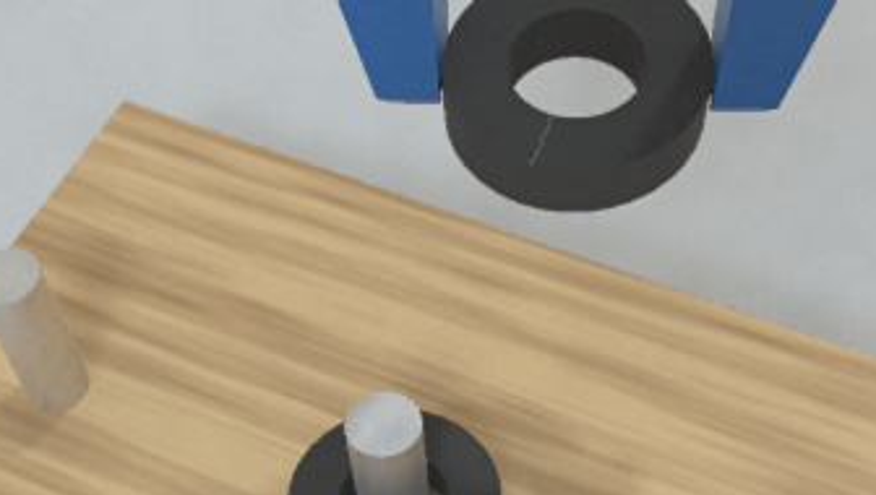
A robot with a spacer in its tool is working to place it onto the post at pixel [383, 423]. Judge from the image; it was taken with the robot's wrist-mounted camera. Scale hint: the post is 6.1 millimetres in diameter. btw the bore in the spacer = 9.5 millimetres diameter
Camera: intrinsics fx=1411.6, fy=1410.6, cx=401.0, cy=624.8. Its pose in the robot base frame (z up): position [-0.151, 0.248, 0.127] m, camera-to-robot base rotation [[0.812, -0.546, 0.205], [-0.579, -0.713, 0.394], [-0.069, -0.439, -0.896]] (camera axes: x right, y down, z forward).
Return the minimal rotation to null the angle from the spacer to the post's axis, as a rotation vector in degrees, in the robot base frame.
[-3, 2, 0]
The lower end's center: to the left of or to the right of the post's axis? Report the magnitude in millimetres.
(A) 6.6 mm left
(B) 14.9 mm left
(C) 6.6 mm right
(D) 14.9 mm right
D
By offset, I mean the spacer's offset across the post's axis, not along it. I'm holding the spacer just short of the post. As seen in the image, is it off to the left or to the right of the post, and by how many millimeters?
To the right, 14.9 mm
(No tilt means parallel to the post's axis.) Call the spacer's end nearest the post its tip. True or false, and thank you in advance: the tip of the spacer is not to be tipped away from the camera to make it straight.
True
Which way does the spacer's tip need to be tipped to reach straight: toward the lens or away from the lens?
Toward the lens, by 4°.
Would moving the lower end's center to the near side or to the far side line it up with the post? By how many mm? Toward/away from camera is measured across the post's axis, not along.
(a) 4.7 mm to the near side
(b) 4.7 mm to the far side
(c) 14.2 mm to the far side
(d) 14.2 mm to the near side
d
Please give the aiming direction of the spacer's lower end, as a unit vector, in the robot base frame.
[0.04, 0.06, -1.00]
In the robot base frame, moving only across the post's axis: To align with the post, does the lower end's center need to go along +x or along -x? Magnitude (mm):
-x, 20.4 mm
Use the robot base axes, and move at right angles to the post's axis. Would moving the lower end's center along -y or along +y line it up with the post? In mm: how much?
-y, 3.0 mm
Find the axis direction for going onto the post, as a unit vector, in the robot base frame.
[0.00, 0.00, -1.00]
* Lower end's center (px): (573, 109)
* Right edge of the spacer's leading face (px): (704, 102)
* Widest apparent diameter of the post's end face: 78 px
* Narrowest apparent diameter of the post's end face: 64 px
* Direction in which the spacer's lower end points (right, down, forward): [0.07, 0.37, 0.92]
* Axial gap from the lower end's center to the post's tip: 17.2 mm
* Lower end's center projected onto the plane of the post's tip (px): (565, 271)
